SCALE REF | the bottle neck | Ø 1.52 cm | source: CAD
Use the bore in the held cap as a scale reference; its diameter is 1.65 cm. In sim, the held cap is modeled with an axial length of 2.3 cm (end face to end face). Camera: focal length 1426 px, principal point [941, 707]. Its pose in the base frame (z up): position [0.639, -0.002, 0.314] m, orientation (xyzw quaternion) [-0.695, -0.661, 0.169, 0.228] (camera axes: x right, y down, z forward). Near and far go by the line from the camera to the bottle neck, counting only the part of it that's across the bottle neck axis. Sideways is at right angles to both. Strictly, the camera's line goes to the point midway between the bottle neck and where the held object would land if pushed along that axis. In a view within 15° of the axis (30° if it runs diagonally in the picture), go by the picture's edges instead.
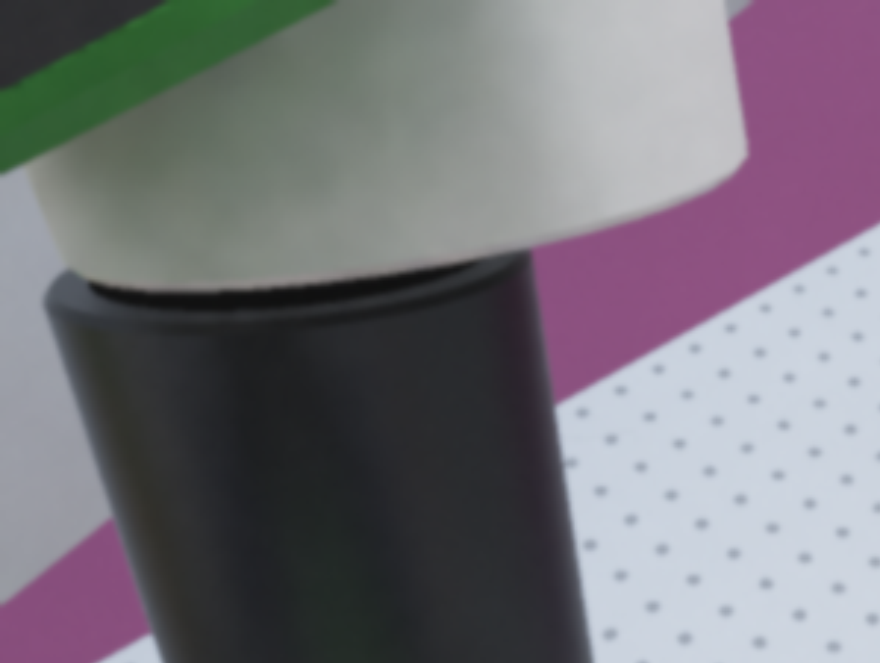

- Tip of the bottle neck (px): [297, 260]
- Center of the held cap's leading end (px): [424, 200]
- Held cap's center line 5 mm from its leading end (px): [378, 32]
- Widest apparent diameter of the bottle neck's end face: 492 px
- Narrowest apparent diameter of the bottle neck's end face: 104 px
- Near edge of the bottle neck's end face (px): [299, 319]
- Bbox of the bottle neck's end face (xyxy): [39, 211, 530, 325]
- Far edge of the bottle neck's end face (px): [295, 214]
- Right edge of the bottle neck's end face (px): [529, 239]
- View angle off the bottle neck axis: 77.8°
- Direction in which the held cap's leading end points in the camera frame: [0.10, 0.85, 0.51]
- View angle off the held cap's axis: 80.9°
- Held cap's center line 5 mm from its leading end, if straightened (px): [392, 31]
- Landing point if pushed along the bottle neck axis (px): [435, 259]

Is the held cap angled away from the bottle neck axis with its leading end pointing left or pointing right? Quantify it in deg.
Right, 4.7°

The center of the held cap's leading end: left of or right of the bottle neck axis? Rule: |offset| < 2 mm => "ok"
Right

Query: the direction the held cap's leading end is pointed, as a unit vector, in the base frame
[0.45, 0.12, -0.89]

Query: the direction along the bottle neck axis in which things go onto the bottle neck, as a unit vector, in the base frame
[0.45, 0.04, -0.89]

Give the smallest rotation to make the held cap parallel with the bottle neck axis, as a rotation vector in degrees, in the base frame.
[-5, 0, -2]

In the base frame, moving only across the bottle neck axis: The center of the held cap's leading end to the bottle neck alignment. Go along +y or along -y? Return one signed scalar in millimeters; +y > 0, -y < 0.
-5
